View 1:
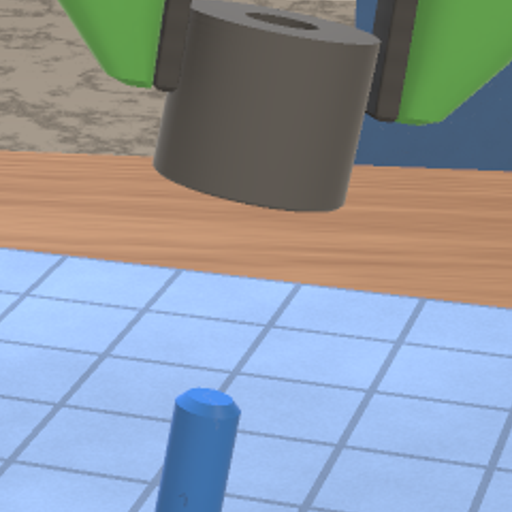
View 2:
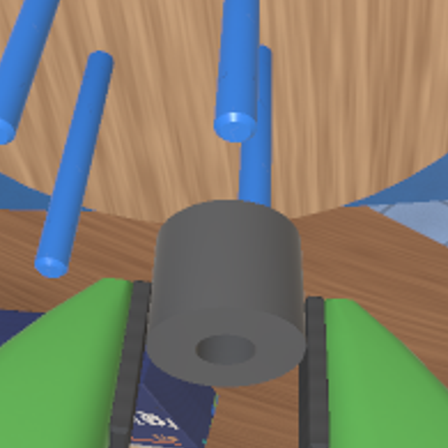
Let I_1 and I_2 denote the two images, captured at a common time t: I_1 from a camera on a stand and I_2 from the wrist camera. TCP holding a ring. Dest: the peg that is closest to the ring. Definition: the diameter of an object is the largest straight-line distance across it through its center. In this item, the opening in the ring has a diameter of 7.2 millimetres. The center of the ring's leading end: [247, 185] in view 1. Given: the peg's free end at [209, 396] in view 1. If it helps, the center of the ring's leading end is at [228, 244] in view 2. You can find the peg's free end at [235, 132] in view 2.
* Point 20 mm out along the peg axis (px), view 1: [246, 205]
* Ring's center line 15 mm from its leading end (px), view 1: [279, 35]
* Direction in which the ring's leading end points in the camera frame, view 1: [-0.18, 0.96, 0.20]
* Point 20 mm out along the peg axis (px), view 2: [228, 238]
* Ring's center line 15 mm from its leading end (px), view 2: [226, 340]
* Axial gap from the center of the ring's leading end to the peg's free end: 21.7 mm
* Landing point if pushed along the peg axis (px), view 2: [235, 127]
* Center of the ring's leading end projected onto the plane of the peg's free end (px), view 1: [207, 392]
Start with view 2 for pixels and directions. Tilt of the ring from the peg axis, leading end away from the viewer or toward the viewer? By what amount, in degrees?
Away, 3°
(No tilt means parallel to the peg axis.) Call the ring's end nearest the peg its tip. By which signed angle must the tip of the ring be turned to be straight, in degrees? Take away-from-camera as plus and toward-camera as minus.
-3°
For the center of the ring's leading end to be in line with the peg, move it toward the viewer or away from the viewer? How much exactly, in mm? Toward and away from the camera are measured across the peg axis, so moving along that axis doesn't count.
Away, 1.1 mm
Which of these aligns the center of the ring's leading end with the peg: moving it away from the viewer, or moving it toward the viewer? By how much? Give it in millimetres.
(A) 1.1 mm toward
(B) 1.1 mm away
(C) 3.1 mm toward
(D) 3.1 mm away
B
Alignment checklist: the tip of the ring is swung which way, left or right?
left
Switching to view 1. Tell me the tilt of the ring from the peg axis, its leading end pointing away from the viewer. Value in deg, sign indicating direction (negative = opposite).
-3
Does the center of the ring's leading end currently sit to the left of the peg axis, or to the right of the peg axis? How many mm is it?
Left, 0.3 mm
